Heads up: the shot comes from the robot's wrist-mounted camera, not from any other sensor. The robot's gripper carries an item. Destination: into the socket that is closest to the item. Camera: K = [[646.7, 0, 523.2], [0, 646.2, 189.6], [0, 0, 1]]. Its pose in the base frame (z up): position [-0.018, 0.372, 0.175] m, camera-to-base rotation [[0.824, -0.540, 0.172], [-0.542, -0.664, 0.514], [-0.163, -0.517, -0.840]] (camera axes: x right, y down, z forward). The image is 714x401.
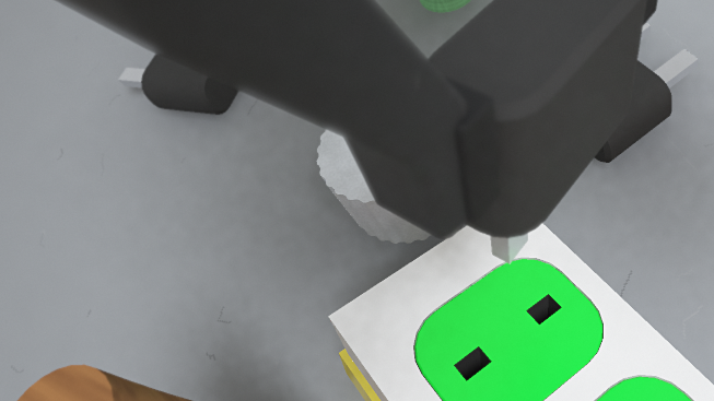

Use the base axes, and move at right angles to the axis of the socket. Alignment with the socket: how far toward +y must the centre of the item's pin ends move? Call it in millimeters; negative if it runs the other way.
-2.0

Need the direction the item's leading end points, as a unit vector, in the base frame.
[-0.20, -0.03, -0.98]

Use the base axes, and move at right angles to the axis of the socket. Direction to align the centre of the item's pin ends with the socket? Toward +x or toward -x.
-x

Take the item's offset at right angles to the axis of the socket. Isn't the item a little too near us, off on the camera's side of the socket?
No

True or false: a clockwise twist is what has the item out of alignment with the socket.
False

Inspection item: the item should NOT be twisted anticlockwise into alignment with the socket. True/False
True

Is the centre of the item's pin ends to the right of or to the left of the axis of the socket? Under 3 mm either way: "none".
right

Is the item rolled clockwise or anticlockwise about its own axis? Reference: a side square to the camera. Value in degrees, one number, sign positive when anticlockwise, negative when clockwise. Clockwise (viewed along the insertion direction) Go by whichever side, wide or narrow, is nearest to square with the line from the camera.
-31.3
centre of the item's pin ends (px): [540, 210]
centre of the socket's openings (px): [509, 335]
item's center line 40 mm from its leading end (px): [543, 48]
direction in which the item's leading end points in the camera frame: [0.01, 0.63, 0.77]
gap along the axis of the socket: 40.3 mm
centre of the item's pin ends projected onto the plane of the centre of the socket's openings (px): [539, 308]
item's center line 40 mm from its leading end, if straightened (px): [542, 50]
